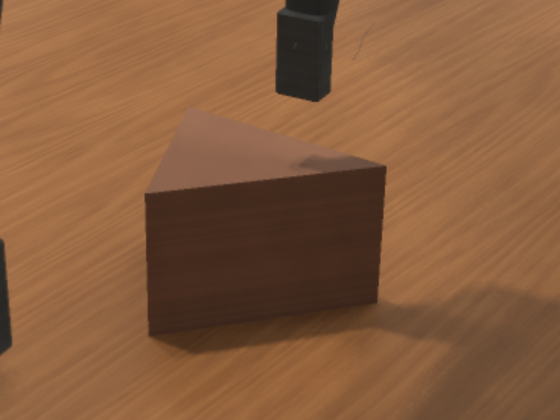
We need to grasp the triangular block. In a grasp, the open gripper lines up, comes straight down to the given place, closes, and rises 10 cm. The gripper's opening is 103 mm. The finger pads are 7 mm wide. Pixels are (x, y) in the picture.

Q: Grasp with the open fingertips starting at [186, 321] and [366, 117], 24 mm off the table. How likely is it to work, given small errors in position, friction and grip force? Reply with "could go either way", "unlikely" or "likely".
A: could go either way
